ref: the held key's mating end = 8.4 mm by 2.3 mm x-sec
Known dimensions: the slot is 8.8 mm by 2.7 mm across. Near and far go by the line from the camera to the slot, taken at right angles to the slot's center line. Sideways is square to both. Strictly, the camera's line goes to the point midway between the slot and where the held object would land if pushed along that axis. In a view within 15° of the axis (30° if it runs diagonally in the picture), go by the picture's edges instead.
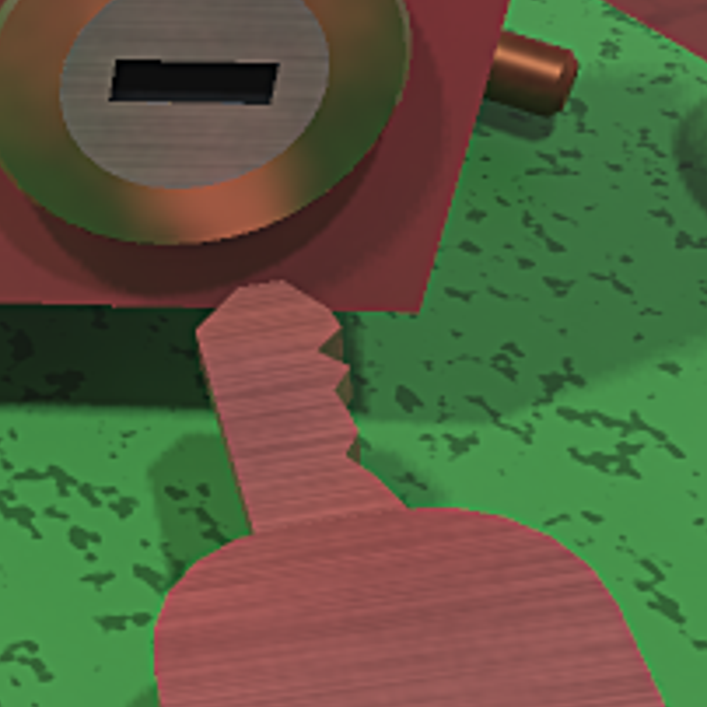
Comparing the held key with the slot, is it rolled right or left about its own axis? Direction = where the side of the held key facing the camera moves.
left
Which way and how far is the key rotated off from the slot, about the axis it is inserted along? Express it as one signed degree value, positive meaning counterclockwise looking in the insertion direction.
+14.5°
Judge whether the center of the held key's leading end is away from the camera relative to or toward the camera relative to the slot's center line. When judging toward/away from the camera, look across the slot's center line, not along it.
away
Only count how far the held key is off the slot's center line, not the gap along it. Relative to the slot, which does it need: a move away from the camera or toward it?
toward
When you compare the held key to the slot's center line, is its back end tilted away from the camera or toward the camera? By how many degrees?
0.0°
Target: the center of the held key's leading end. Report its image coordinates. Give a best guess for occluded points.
(261, 299)
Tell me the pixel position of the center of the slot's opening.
(193, 81)
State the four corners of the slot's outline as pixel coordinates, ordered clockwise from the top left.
(115, 58), (279, 62), (270, 104), (108, 100)
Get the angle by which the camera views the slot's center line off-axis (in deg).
35.7
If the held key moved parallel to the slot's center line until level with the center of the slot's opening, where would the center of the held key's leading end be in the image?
(254, 277)
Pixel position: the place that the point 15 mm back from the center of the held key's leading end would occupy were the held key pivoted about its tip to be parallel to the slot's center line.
(324, 486)
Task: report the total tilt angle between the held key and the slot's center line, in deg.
0.0
